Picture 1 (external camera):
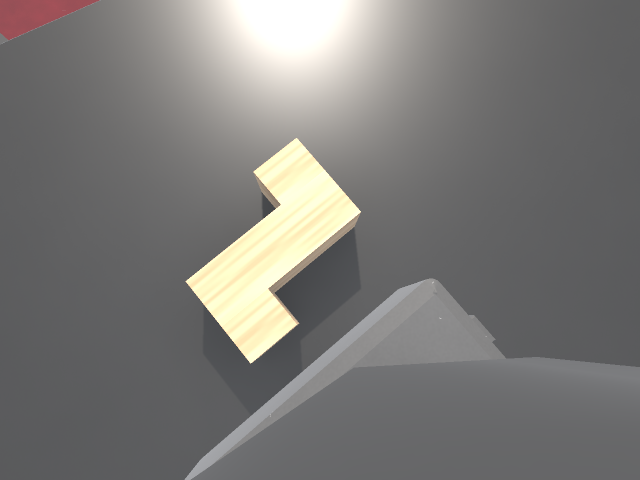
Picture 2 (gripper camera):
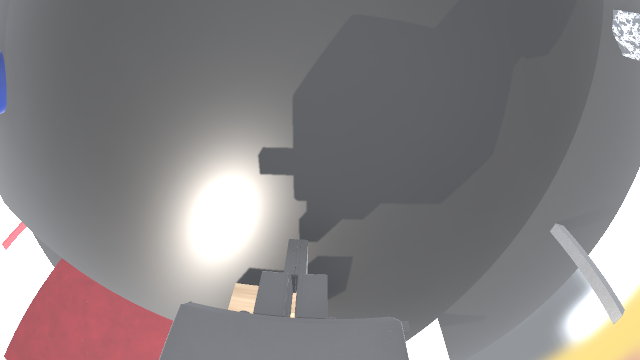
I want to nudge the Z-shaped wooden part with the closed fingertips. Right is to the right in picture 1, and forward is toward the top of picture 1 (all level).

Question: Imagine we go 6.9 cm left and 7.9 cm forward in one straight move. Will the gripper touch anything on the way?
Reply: Yes
